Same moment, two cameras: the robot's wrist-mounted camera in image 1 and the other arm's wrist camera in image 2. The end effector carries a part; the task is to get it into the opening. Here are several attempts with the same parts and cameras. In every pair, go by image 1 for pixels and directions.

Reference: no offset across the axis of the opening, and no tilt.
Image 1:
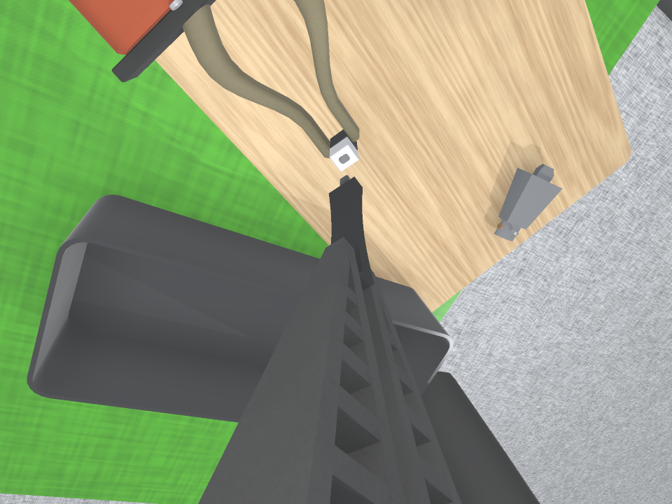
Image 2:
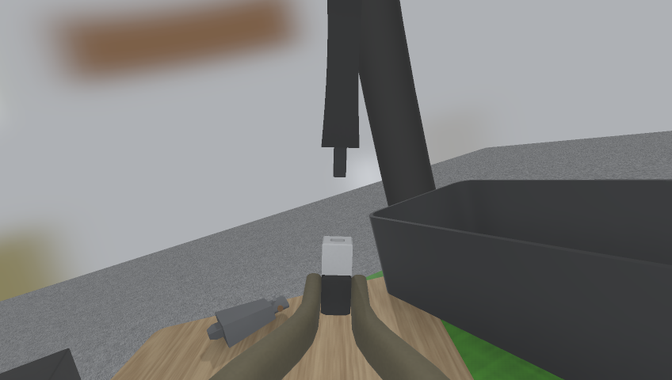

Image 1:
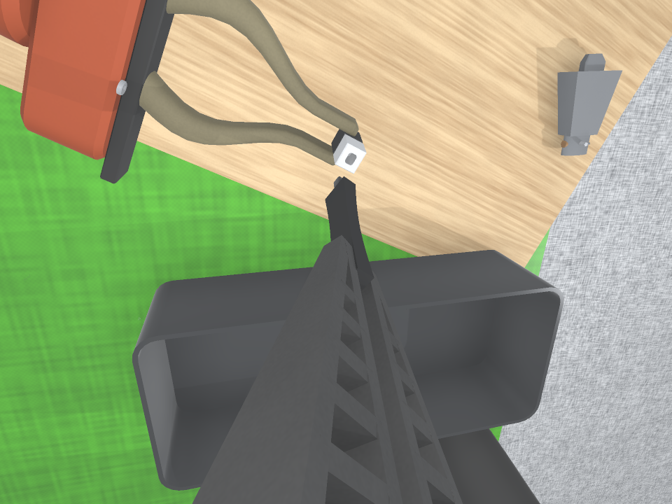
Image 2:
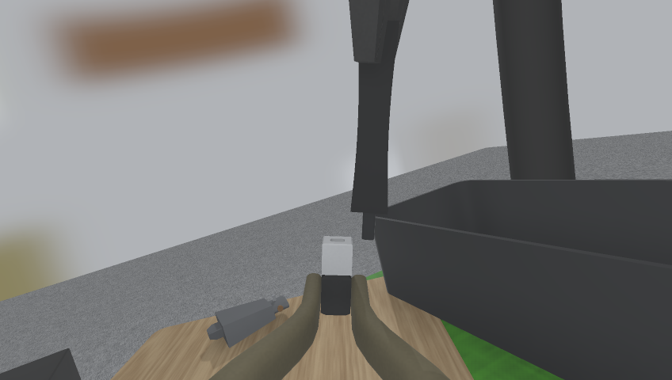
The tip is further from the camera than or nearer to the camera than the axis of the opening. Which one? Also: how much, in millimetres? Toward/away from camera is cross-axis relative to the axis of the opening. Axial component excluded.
further, 7.2 mm
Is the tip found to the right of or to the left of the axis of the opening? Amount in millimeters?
left, 6.0 mm
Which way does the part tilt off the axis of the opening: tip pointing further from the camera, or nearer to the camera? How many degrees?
further, 1 deg
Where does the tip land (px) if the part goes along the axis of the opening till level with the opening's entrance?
(338, 180)

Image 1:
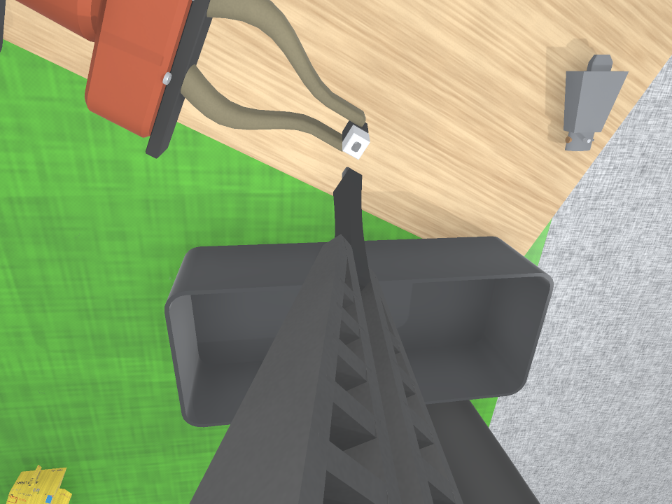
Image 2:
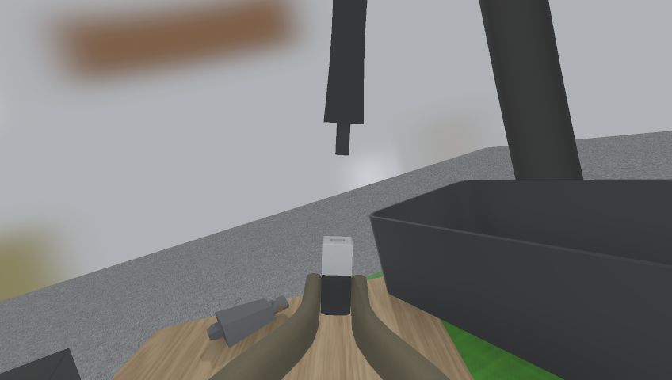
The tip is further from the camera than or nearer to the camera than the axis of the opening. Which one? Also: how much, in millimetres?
nearer, 2.2 mm
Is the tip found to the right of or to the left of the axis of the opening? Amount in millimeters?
left, 4.1 mm
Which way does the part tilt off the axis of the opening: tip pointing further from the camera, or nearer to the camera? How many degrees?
nearer, 1 deg
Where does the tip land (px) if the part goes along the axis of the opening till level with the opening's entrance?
(346, 142)

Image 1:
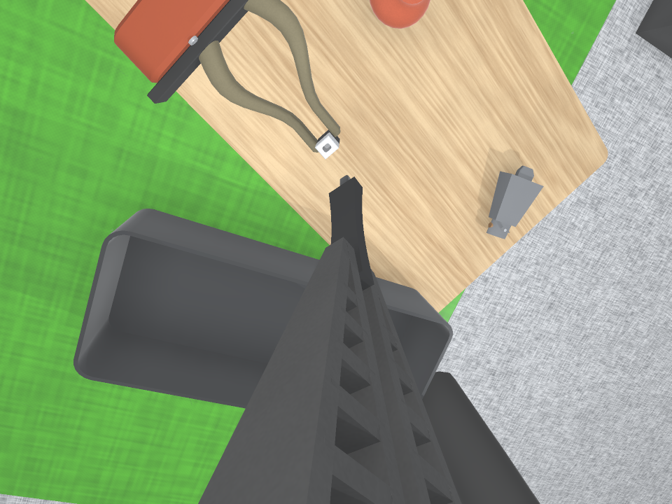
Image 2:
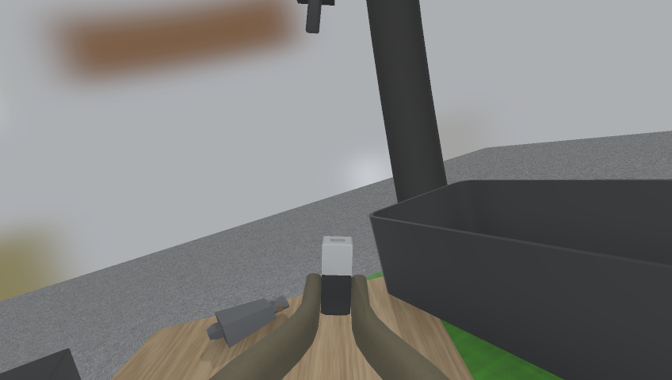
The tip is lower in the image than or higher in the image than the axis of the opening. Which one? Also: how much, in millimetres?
higher, 2.1 mm
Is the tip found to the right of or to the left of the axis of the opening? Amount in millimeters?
right, 10.3 mm
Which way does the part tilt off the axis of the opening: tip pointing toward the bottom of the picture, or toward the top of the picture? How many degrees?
up, 8 deg
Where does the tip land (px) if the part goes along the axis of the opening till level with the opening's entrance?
(347, 143)
